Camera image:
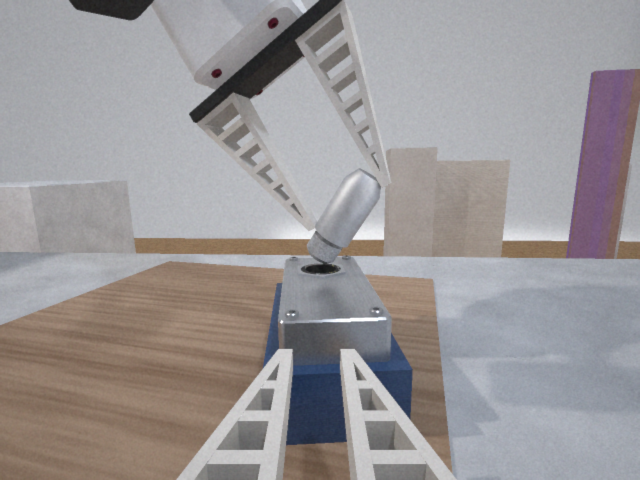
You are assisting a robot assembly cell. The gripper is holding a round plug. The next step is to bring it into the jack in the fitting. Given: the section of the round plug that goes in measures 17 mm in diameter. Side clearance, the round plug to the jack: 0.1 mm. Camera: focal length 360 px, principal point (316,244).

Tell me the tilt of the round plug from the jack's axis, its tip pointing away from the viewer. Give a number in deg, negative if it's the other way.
11

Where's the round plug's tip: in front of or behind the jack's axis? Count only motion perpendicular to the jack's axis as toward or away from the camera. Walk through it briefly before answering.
Tip at (318,256), jack at (320,268)
Gap along the axis ≈ 8.6 mm
Pushed straight in, it lands at (318,271)
Its miss has a component of 3.1 px toward the viewer
Scale that way ≈ 0.51 px/mm
Offset = 3.1 / 0.51 = 6.1 mm
=> in front

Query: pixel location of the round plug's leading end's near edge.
(317,260)

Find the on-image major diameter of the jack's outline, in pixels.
31 px

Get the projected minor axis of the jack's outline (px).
8 px

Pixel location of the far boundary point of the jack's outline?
(320,264)

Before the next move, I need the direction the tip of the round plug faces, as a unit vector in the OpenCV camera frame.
[-0.50, 0.79, 0.34]

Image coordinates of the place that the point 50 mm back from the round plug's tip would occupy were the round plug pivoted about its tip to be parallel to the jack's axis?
(316,161)

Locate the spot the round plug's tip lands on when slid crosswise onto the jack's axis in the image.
(320,253)
